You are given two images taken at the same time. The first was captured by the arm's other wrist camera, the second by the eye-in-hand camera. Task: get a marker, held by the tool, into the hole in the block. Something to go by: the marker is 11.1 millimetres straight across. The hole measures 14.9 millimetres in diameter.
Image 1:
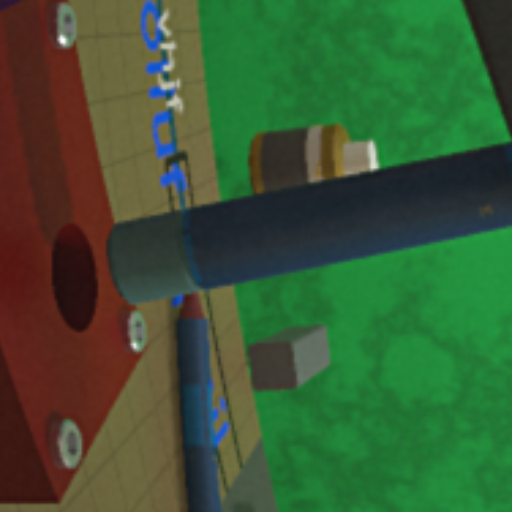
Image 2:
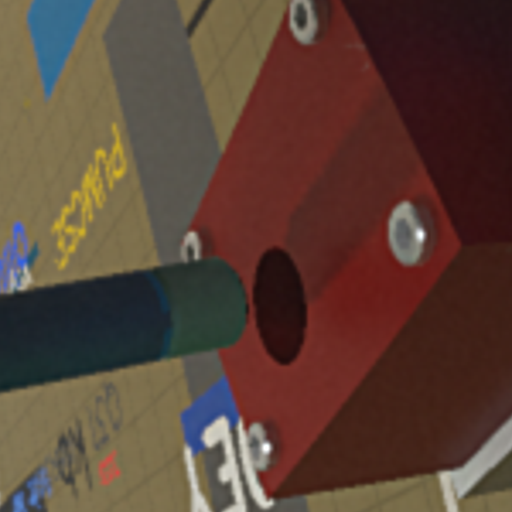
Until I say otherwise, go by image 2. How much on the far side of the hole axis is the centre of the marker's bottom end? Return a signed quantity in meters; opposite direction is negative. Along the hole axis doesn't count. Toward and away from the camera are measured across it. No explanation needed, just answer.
-0.001
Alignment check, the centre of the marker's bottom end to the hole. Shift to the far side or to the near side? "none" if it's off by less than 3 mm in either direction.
none
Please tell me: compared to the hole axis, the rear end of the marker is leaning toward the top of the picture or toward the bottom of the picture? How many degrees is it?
4° down
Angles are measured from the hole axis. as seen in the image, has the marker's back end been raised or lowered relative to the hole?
it's been lowered.
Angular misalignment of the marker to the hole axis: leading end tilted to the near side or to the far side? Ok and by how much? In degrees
7° to the far side
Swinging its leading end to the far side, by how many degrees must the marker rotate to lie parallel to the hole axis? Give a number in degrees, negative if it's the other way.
-7
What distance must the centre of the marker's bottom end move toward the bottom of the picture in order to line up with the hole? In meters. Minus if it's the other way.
+0.001
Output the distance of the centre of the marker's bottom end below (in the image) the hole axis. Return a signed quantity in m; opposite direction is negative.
-0.001
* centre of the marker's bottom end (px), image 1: (118, 265)
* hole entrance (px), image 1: (75, 277)
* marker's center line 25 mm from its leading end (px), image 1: (292, 229)
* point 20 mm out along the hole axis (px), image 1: (207, 267)
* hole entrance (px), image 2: (278, 306)
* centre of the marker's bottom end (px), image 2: (228, 300)
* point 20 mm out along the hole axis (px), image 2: (131, 321)
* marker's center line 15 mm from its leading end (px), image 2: (121, 320)
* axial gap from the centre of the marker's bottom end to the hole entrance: 0.007 m
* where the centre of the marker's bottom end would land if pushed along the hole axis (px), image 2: (281, 295)
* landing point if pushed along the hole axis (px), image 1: (71, 268)
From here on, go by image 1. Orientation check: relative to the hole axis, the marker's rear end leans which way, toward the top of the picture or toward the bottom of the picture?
up
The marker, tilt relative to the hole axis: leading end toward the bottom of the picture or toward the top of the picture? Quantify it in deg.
6° down
